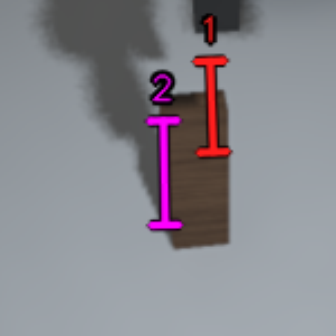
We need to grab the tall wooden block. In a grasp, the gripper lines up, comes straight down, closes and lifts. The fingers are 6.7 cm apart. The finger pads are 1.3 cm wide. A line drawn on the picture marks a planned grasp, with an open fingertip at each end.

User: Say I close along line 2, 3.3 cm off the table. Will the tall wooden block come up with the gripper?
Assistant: Yes
